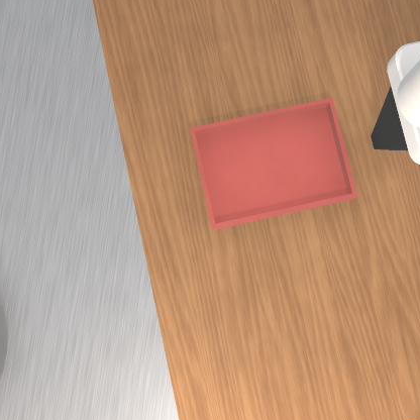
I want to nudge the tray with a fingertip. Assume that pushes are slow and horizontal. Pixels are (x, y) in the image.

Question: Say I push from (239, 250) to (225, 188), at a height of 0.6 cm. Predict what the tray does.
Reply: It slides, and turns clockwise by about 25° (seen from above).
